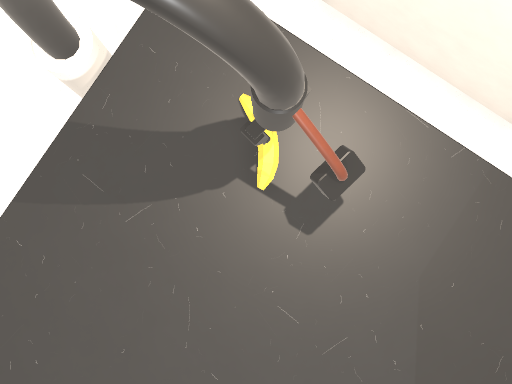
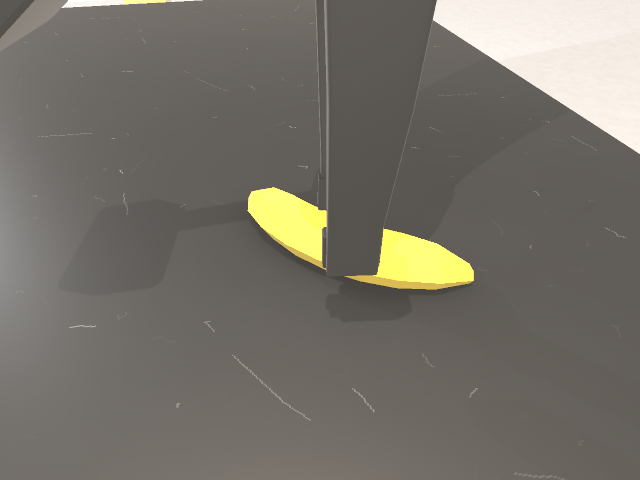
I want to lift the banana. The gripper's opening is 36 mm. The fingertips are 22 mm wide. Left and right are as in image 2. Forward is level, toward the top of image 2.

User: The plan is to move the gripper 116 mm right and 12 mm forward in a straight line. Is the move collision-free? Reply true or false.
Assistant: true
